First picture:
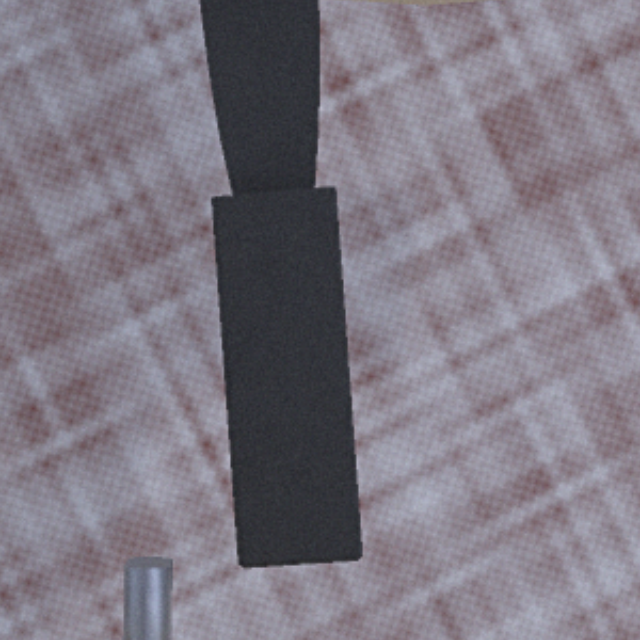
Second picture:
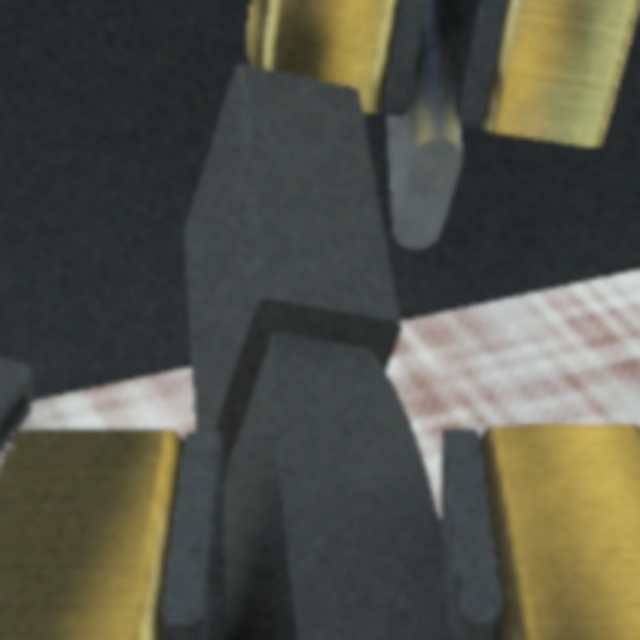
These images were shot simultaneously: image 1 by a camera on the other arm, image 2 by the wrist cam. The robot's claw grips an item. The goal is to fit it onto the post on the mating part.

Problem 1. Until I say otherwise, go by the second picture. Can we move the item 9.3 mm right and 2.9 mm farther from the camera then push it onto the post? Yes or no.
No. Tilt the item's tail end 5° left and 2° closer to the camera, pivoting on its leading end. Twist it 3° counterclockwise, as seen from its tail end. Then make that move, and push it straight on.
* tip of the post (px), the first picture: (149, 562)
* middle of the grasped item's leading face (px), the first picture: (300, 557)
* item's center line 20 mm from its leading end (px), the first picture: (277, 246)
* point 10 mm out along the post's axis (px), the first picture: (151, 407)
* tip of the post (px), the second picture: (427, 194)
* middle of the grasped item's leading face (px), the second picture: (270, 161)
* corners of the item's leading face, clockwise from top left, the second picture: (235, 60), (361, 85), (302, 257), (182, 235)
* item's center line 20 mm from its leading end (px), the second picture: (294, 374)
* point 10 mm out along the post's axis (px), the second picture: (434, 288)
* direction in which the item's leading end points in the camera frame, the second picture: [-0.12, -0.55, 0.83]
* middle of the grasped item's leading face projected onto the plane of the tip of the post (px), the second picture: (270, 156)
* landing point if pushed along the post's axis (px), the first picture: (300, 566)
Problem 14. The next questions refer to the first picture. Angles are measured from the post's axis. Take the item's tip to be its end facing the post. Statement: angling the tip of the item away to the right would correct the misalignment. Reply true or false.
false
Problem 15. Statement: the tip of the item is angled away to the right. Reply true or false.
true
